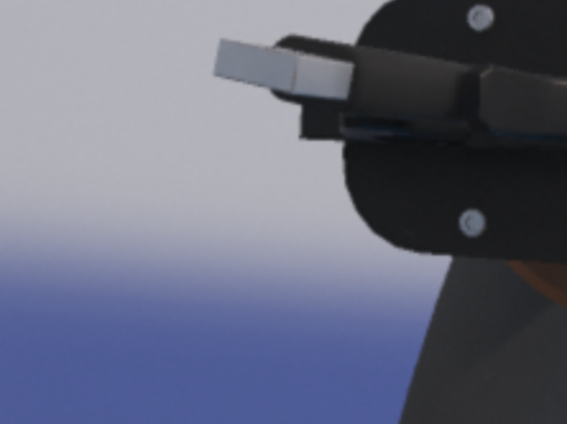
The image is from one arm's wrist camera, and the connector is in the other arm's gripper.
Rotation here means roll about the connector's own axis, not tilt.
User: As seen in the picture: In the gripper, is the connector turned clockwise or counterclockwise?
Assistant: Clockwise
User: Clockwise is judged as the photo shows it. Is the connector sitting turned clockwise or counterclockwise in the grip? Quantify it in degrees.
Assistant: Clockwise, 10.1°
